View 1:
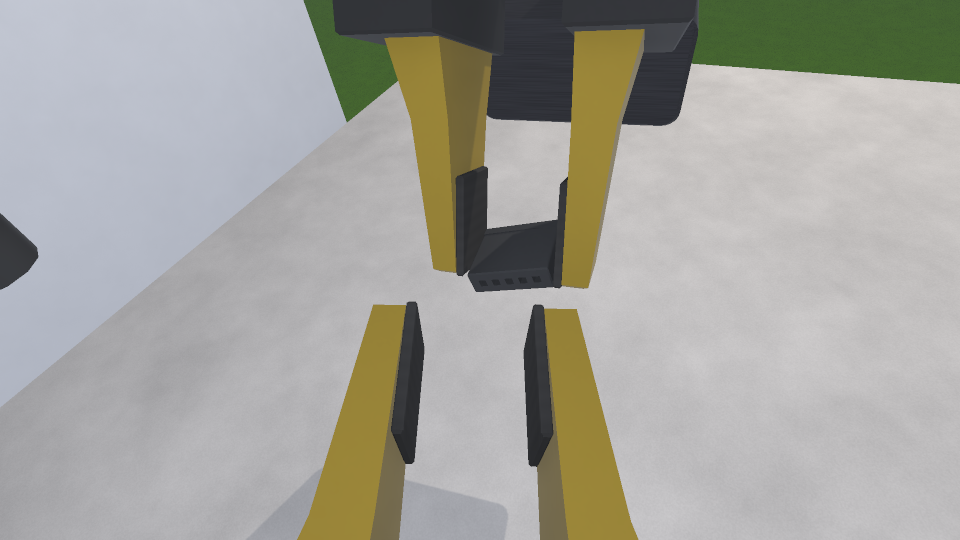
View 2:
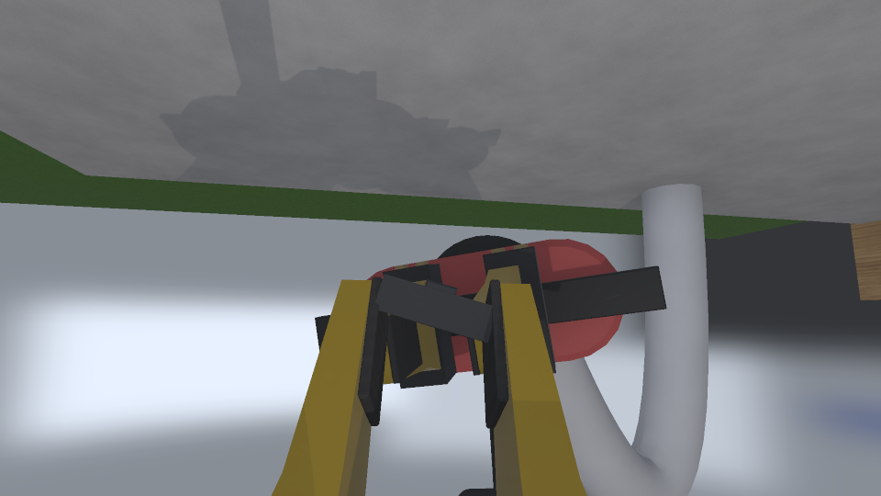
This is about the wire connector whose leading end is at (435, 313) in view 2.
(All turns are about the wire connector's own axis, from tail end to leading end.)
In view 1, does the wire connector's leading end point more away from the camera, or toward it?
toward
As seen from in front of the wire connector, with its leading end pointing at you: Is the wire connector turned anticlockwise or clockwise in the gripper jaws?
anticlockwise
